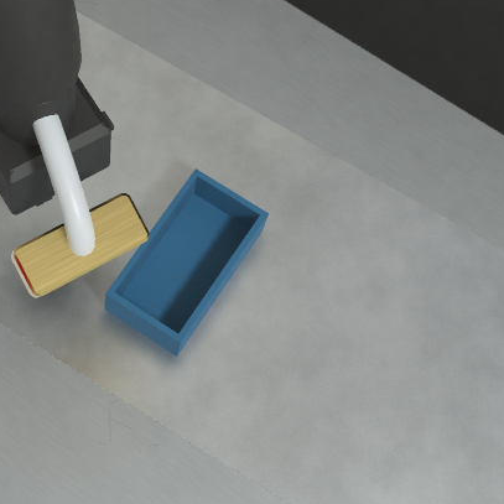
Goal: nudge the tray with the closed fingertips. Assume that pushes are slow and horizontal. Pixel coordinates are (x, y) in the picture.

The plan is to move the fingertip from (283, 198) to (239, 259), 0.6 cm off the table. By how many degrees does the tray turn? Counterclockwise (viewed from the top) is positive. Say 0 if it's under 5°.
-20
